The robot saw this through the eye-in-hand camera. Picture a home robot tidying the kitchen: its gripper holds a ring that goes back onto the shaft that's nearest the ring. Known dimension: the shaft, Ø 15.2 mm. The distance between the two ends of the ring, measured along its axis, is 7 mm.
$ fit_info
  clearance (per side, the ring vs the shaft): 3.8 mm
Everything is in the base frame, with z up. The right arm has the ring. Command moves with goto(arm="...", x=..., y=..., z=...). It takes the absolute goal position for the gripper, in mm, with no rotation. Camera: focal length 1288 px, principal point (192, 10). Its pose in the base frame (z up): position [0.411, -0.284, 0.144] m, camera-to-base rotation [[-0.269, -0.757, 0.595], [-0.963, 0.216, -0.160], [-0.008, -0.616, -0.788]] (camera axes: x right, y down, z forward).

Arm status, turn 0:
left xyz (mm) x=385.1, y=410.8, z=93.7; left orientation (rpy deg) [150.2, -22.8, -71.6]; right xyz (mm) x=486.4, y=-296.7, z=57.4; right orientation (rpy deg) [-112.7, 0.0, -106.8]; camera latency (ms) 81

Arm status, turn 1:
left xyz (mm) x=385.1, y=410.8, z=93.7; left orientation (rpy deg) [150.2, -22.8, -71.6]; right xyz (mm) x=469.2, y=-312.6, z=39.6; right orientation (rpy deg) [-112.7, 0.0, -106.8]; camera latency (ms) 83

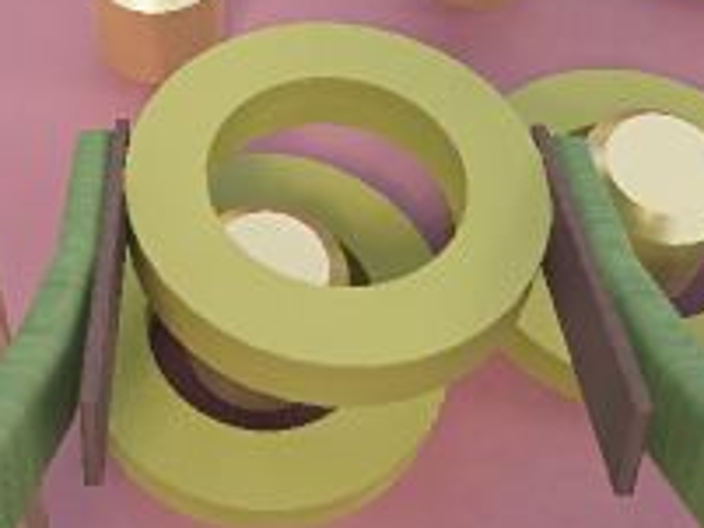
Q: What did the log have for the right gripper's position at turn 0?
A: x=486.4, y=-296.7, z=57.4

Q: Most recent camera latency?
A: 83 ms

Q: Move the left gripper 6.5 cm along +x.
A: goto(arm="left", x=450.1, y=410.8, z=93.7)
